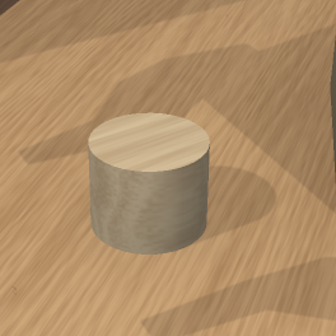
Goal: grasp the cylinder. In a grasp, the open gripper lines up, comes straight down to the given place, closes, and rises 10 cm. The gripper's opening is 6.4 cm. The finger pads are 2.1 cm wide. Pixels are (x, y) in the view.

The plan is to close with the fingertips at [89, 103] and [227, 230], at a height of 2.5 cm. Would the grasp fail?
Yes.
